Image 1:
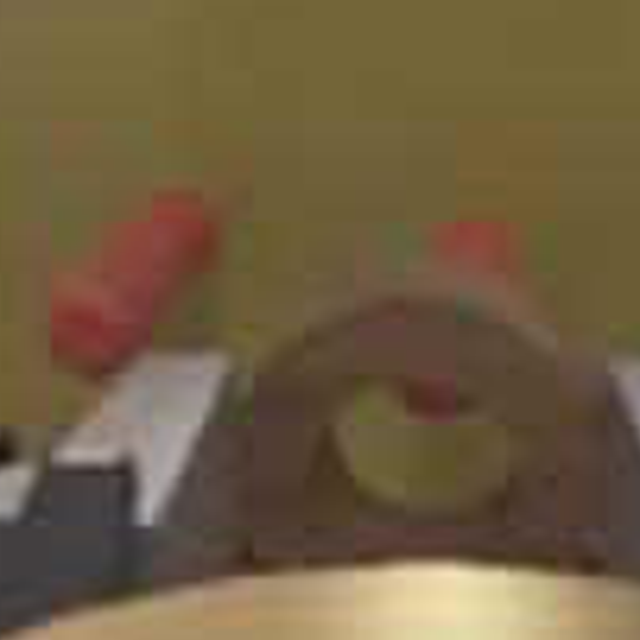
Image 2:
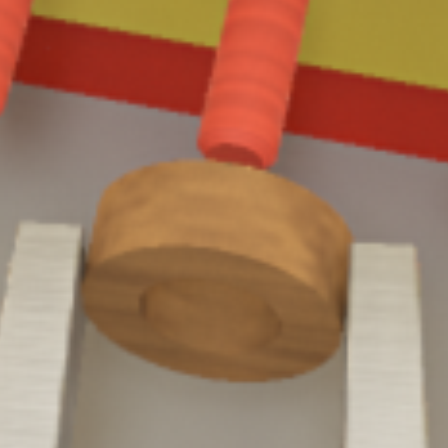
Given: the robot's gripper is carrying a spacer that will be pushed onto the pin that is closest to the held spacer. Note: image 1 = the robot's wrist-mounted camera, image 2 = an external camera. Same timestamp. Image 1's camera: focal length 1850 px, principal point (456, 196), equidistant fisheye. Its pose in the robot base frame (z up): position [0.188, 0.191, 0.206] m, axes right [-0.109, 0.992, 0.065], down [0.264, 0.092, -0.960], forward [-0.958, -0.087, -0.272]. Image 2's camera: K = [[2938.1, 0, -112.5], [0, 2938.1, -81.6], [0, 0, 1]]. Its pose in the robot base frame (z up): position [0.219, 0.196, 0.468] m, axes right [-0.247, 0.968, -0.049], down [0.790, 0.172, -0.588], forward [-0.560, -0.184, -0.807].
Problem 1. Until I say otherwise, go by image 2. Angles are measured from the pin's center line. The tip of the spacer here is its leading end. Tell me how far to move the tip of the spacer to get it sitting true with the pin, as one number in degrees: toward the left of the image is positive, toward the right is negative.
-2°
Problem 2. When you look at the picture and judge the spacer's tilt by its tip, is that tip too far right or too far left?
The tip is too far left.
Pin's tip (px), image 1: (435, 375)
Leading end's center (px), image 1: (428, 424)
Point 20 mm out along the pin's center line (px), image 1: (408, 455)
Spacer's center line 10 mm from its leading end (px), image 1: (418, 466)
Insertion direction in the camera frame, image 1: [0.11, -0.26, 0.96]
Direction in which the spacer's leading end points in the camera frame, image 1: [0.08, -0.25, 0.96]
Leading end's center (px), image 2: (225, 230)
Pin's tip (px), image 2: (234, 159)
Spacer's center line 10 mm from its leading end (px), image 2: (213, 297)
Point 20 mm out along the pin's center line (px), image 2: (205, 292)
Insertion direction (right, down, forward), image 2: [0.25, -0.79, 0.56]
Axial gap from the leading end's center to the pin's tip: 10.1 mm
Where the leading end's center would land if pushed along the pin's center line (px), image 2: (239, 164)
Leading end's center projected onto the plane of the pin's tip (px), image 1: (441, 385)
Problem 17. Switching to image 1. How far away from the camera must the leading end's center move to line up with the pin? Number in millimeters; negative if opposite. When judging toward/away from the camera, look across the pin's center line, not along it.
-0.8
